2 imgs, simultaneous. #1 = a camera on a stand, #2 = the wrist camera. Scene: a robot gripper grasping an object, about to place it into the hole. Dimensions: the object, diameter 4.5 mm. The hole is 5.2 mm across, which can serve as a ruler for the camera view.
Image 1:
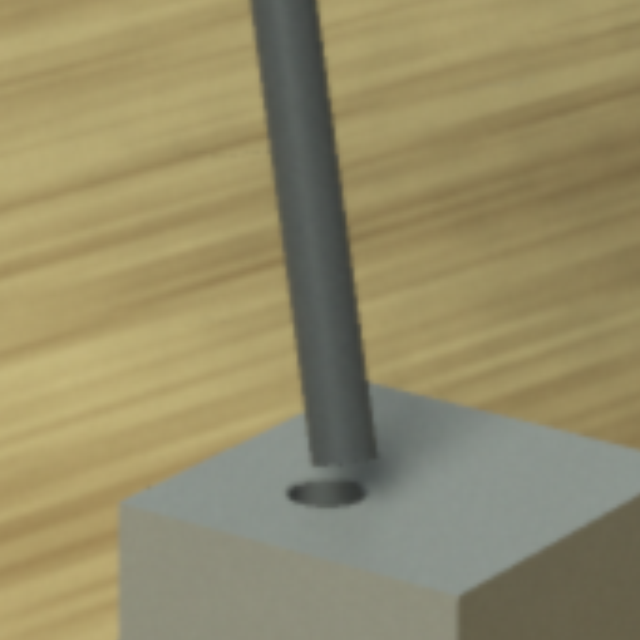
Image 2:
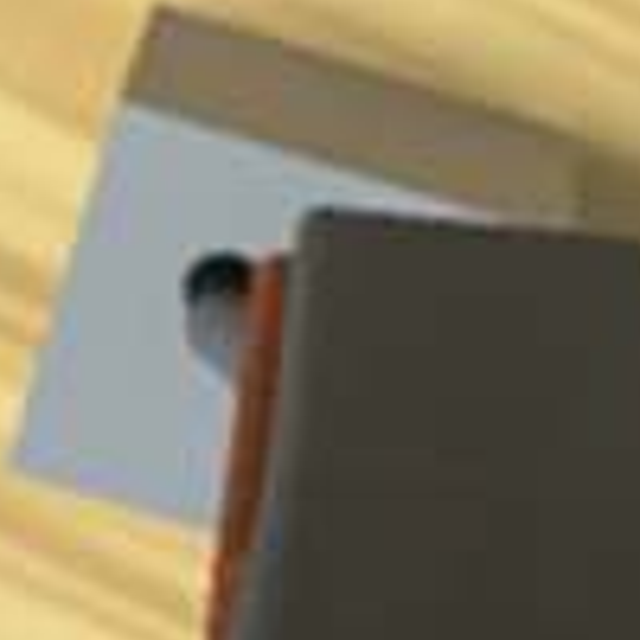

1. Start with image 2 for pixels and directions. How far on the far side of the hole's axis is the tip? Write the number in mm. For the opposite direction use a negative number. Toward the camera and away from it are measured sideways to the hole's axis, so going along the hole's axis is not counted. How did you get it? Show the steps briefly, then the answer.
Image 2: tip at (220, 326), hole at (225, 291)
Image 1: tip at (345, 463), hole at (326, 492)
Let g be the gap along the axis, d the offset away from image 2's camera, and s the offset to the right in image 2
s ≈ 0.1 mm
In image 2 it looks 2.2 mm out along the axis: 0.43 g + 0.9 d = 2.2
In image 1 it looks 2.0 mm out along the axis: 0.93 g - 0.17 d + 0.32 s = 2.0
Solving: g = 2.4 mm, d = 1.3 mm
Answer: +1.3
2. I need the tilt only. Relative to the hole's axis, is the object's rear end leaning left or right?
Right
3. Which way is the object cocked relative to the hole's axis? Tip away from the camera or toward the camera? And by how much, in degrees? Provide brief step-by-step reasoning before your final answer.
Tip at (220, 326)
10 mm back along its center line: (258, 357)
If it were straight, that would be at (205, 400)
The difference has a component of 46.7 px toward the camera
At about 15.38 px/mm, that's 46.7 / 15.38 = 3.0 mm
Its rear end leans asin(3.0 / 10) = 17° that way, so its tip points away from the camera
Answer: 17° away
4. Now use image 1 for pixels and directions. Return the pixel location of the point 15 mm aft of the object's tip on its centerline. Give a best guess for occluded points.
(315, 241)
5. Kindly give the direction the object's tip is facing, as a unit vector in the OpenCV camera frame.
[0.13, 0.99, -0.04]
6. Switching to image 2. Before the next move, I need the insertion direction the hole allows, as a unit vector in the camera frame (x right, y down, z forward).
[0.03, -0.23, 0.97]
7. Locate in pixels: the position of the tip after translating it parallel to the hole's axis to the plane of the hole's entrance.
(223, 310)
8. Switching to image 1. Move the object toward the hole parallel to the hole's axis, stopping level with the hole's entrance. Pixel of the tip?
(344, 495)
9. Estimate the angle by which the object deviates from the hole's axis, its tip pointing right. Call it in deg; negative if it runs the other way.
+9
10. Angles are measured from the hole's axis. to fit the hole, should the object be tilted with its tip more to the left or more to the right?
left
